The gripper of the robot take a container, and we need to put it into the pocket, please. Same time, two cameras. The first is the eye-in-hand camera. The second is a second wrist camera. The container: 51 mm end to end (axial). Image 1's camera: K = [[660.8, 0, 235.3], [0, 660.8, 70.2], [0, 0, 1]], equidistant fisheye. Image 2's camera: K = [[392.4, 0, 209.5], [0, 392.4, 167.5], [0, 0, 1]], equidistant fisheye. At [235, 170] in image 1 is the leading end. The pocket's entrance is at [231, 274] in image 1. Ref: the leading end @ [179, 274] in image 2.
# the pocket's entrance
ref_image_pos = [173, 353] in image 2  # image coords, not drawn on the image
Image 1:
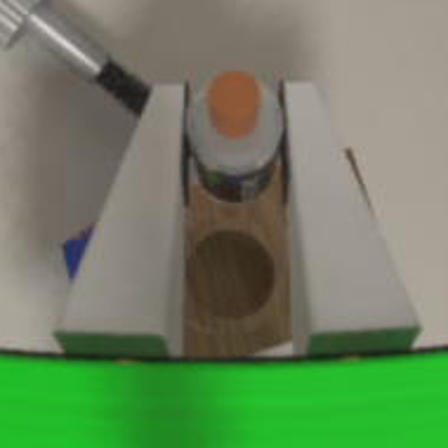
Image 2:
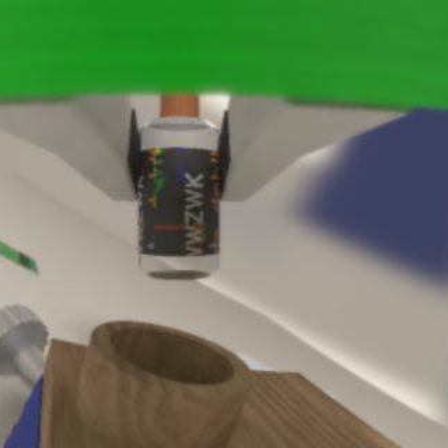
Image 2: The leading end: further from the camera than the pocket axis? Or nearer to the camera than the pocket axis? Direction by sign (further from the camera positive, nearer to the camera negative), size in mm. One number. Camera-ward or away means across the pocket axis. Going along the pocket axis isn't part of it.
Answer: 26.6

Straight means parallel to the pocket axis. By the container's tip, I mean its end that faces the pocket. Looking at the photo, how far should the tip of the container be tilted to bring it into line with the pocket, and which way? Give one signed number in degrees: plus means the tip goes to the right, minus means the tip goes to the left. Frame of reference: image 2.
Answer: -16.3°

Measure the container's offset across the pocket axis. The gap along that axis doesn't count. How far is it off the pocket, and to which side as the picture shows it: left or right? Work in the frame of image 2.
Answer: 3.8 mm to the left
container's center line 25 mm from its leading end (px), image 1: [234, 138]
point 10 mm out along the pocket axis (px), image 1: [242, 270]
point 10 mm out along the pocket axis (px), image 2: [186, 308]
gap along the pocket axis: 11.2 mm
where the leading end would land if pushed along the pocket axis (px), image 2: [167, 314]
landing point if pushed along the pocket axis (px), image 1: [224, 180]

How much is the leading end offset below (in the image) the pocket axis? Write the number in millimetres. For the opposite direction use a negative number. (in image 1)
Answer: -26.7

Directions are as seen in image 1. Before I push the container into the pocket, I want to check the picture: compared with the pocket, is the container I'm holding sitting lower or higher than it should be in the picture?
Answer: higher

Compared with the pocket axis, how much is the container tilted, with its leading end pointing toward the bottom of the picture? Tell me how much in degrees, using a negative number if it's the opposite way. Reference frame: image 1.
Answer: 1.1
